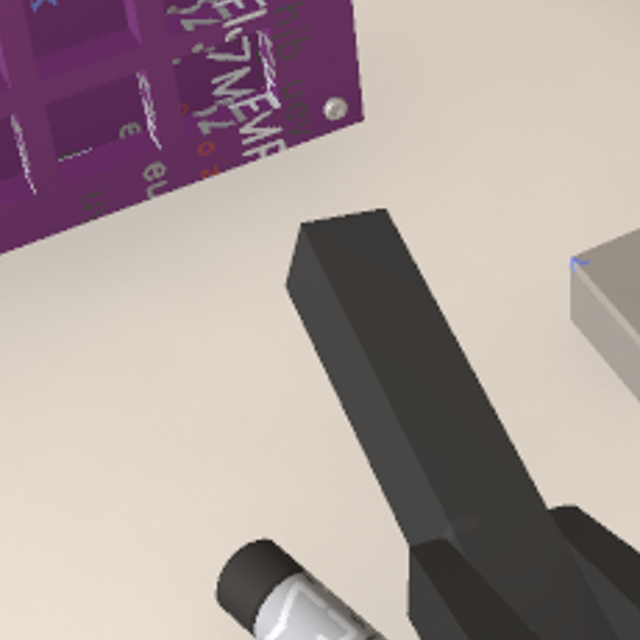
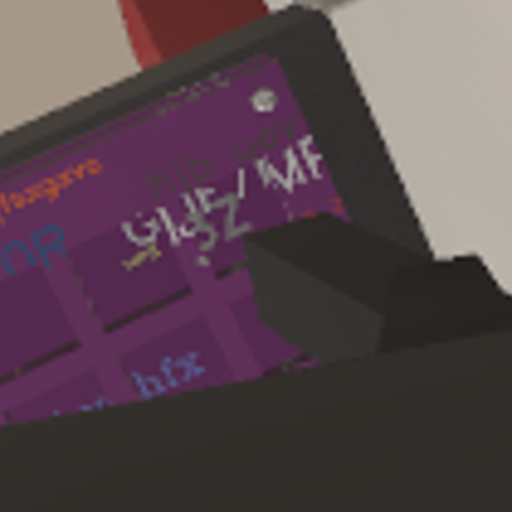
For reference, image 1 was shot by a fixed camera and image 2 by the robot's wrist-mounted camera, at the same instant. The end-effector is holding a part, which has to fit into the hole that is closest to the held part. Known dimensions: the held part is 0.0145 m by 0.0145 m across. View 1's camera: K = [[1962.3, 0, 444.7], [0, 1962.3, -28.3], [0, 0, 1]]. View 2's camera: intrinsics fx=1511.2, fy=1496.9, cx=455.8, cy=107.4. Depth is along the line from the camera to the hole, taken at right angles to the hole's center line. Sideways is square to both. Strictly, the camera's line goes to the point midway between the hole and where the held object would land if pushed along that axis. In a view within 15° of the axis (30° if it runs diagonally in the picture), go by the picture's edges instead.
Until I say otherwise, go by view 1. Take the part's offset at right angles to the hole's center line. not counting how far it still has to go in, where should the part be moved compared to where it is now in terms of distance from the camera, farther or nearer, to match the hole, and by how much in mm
nearer, 2.3 mm

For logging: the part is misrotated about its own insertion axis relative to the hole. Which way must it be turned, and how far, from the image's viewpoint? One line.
counterclockwise 12 degrees

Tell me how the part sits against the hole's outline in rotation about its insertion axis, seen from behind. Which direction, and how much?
Clockwise, 12 degrees

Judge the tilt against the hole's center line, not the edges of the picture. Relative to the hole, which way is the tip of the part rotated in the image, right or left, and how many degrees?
Right, 7 degrees

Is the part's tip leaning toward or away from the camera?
It's leaning toward the camera.

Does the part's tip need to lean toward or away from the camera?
It needs to lean away from the camera.
